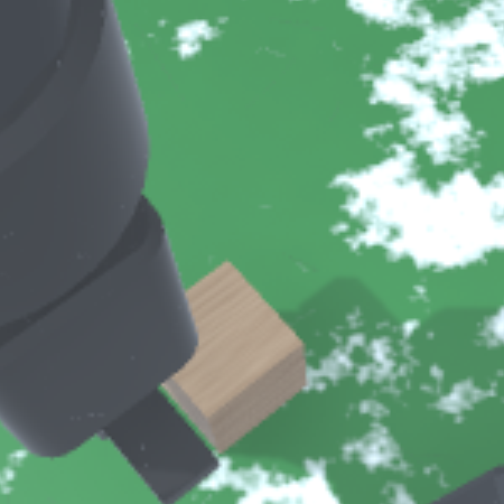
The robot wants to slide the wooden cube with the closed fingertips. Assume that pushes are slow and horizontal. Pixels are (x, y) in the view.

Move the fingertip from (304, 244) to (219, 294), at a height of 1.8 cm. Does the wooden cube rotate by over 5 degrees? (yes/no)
yes
